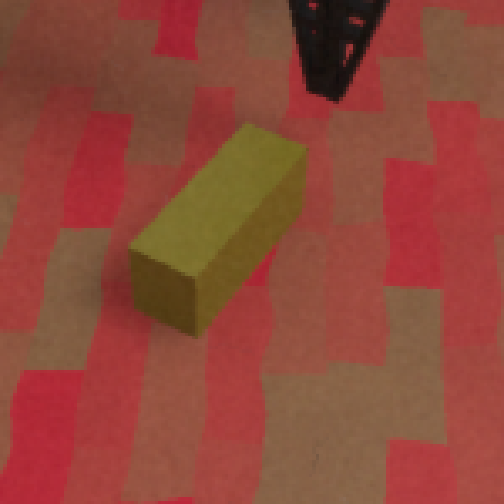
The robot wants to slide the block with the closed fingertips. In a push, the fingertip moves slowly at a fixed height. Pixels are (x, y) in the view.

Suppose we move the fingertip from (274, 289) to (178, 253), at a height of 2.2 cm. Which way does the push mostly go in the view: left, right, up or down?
left

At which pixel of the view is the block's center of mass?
(222, 227)

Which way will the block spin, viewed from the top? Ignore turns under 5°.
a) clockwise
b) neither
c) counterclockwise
a
